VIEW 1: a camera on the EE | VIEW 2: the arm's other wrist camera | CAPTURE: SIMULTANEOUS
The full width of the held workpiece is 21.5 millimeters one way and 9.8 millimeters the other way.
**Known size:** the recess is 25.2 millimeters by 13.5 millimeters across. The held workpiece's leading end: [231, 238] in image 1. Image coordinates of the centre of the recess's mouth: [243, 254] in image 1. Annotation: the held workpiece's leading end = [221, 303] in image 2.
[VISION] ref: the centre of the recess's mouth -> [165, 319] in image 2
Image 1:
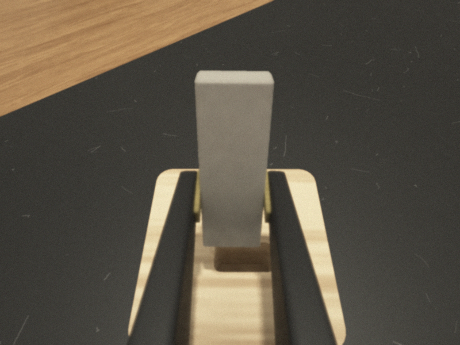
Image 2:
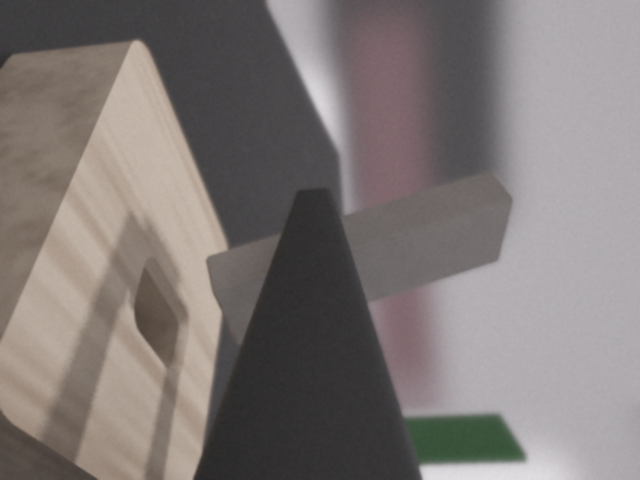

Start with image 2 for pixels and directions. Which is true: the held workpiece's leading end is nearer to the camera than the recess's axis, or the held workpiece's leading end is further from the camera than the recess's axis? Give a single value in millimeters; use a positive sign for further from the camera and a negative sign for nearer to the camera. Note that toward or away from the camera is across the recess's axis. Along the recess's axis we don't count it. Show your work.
Image 2: tip at [221, 303], recess at [165, 319]
Image 1: tip at [231, 238], recess at [243, 254]
Let g be the gap along the axis, d the offset away from image 2's camera, and s the offset downward in image 2
s ≈ -2.7 mm
In image 2 it looks 11.4 mm out along the axis: 0.93 g + 0.38 d = 11.4
In image 1 it looks -5.1 mm across the axis (right is positive): 0.79 d + 0.61 s = -5.1
Solving: g = 14.0 mm, d = -4.4 mm
So: -4.4
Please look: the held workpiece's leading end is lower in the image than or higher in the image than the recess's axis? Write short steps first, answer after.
Tip at [221, 303], recess at [165, 319]
Gap along the axis ≈ 14.1 mm
Pushed straight in, it lands at [156, 307]
Its miss has a component of 12.6 px toward the top of the picture
Scale that way ≈ 4.68 px/mm
Offset = 12.6 / 4.68 = 2.7 mm
So: higher
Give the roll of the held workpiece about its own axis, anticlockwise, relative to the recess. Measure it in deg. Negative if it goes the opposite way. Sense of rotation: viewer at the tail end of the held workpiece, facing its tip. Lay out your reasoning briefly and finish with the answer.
Across its tip, its midline runs from [218, 287] to [224, 319]
Matched to the recess, that would run from [218, 287] to [224, 319]
So it's rolled about 0°
So: 0
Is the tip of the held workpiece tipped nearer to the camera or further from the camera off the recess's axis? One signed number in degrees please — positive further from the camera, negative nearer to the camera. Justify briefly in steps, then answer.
If it were straight, the held workpiece would be seen about 74° from end-on
It's seen about 84° from end-on
Its tail end leans 84 - 74 = 10° further from the camera, so its tip points nearer to the camera
So: -10
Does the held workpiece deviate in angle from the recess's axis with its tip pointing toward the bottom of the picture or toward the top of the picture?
down
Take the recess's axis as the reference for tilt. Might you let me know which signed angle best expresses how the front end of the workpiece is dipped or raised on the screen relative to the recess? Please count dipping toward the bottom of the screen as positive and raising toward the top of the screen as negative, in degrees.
+14°
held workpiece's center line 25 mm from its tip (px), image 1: [232, 186]
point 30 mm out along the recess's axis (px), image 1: [246, 216]
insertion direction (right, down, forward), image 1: [0.00, 0.64, 0.77]
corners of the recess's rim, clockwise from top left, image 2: [150, 260], [187, 322], [178, 373], [135, 315]
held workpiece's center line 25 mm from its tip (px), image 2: [334, 267]
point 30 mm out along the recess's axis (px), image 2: [300, 311]
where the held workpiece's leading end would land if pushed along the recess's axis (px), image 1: [231, 254]
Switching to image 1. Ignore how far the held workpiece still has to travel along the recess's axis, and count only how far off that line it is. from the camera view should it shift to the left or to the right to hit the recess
to the right
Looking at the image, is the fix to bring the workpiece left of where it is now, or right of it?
The fix is to bring it right.
